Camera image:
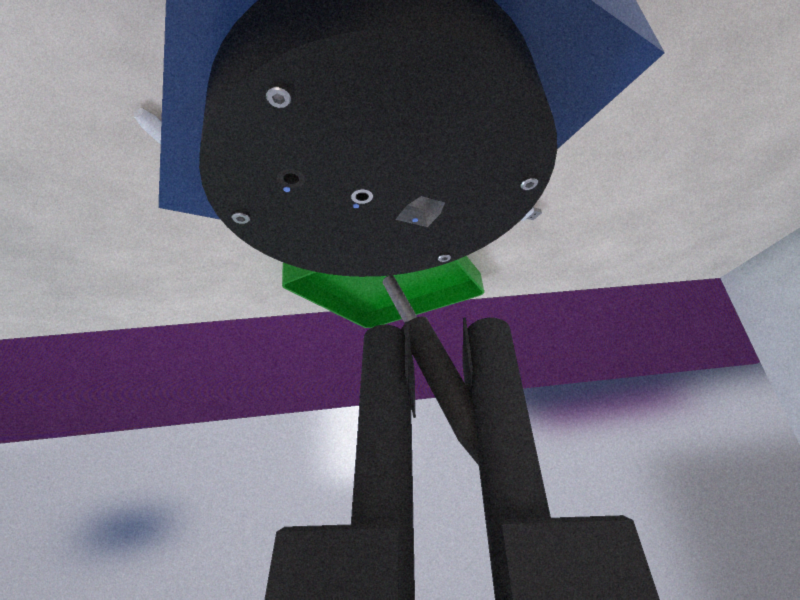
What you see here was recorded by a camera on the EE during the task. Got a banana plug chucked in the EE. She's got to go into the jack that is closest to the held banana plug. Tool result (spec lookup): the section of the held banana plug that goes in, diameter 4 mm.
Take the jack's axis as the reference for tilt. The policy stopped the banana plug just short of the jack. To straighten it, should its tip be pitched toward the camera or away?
Its tip should be pitched toward the camera.
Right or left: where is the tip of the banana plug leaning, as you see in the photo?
left
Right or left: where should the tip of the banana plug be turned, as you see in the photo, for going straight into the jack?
right
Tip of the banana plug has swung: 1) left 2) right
1
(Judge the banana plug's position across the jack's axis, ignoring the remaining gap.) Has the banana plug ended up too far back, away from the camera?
No
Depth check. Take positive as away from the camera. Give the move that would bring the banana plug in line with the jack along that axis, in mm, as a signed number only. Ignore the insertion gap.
+1
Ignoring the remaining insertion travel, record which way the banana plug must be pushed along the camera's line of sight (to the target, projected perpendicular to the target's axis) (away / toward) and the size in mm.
Away, 1 mm
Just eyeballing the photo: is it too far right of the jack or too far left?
It's too far right.
